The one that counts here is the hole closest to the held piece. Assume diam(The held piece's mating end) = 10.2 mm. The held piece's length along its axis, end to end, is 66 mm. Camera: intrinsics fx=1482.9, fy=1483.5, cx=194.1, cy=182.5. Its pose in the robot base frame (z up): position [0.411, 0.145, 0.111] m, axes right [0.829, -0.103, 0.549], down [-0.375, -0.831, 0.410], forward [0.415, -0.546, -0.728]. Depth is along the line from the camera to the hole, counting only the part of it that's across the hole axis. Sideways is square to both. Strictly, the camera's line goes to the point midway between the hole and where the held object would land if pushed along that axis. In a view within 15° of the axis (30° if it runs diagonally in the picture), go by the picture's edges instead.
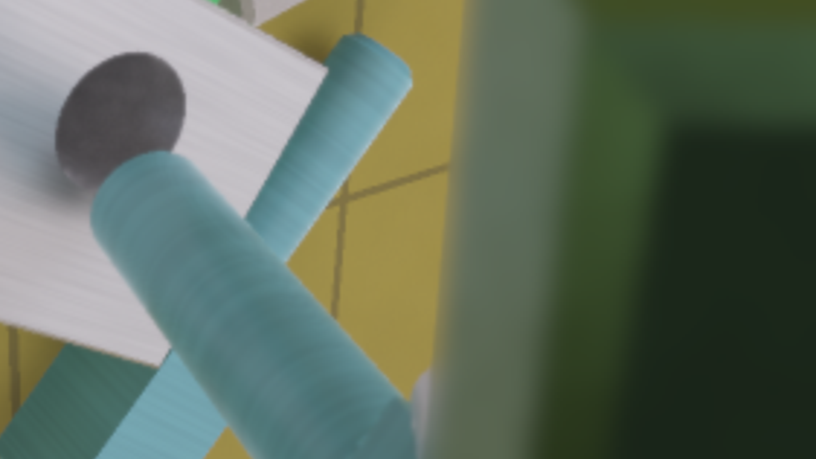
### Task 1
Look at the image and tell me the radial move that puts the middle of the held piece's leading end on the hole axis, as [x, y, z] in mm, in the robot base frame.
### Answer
[1.1, 5.1, 0.0]
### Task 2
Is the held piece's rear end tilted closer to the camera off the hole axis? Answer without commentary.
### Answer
yes
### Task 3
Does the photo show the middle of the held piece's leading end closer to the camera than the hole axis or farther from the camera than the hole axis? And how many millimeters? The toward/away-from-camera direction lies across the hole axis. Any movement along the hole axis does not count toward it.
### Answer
3.5 mm farther
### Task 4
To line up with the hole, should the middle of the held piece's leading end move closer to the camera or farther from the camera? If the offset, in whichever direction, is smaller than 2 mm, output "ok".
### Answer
closer
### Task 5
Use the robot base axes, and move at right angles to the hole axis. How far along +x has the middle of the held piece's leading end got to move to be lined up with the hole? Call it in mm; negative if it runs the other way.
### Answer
1.1
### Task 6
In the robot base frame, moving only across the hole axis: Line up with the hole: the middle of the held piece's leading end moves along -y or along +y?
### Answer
+y
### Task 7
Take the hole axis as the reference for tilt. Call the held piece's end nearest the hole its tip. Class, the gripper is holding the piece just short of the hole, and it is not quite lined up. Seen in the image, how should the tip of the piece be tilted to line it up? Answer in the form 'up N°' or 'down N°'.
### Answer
down 7.7°
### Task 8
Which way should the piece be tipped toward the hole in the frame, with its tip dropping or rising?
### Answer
dropping
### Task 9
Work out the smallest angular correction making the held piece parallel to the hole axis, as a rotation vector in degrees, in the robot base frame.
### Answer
[-1, 9, 0]
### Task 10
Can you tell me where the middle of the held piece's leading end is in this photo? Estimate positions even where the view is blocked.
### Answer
(142, 199)
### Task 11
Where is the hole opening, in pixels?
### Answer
(122, 123)
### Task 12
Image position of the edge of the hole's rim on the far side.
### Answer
(166, 158)
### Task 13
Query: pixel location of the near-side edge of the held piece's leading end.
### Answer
(113, 176)
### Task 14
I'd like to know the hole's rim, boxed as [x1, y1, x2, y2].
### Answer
[55, 51, 186, 192]
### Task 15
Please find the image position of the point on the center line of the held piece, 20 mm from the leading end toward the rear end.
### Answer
(253, 336)
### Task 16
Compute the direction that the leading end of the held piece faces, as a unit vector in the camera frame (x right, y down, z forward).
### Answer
[-0.42, -0.48, 0.77]
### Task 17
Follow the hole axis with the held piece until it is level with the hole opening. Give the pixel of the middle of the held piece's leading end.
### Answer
(119, 180)
